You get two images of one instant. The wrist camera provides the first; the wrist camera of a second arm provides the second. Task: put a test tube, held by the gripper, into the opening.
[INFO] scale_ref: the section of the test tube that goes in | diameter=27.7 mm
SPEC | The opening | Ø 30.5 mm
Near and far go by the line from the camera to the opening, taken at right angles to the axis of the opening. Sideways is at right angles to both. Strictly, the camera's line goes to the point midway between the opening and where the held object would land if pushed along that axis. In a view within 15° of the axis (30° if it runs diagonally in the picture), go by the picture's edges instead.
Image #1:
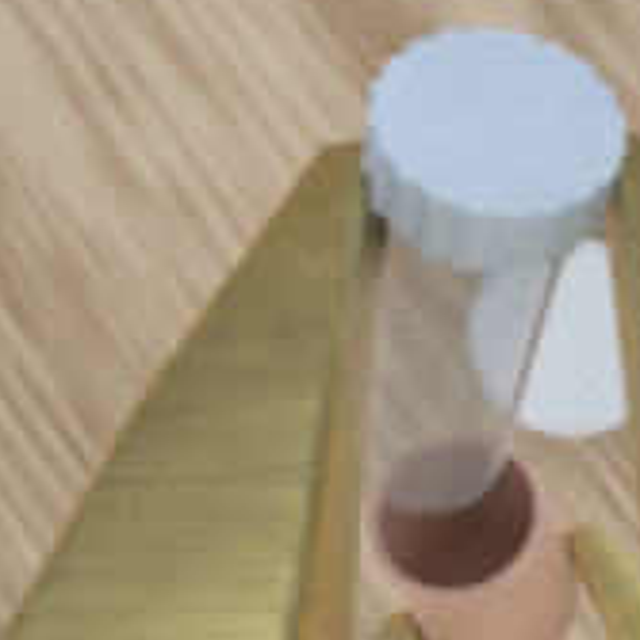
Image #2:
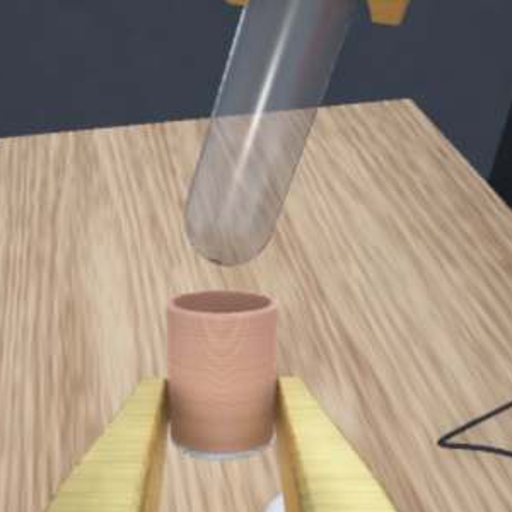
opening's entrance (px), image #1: (456, 513)
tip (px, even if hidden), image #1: (423, 471)
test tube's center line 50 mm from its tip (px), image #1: (456, 317)
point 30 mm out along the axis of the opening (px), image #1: (420, 442)
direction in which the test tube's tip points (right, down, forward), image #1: [-0.15, 0.60, 0.79]
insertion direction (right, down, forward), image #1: [0.17, 0.54, 0.82]
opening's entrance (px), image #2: (221, 301)
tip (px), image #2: (215, 261)
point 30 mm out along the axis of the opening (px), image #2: (221, 199)
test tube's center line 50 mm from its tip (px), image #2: (271, 90)
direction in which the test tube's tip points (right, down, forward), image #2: [-0.32, 0.85, 0.42]
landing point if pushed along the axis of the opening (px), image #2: (215, 297)
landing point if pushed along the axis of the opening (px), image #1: (436, 497)
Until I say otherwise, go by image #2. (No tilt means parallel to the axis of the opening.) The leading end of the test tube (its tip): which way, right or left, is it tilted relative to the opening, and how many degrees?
Left, 19°
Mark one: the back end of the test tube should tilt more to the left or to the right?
left
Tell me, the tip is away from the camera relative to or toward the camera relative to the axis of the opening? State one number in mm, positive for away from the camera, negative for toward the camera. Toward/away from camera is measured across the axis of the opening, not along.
+5
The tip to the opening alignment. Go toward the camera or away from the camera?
toward
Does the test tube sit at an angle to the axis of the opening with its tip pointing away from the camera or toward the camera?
away
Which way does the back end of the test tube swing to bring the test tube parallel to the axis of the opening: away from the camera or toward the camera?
away
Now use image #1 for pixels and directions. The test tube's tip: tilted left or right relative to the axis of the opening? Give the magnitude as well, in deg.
left, 18 deg
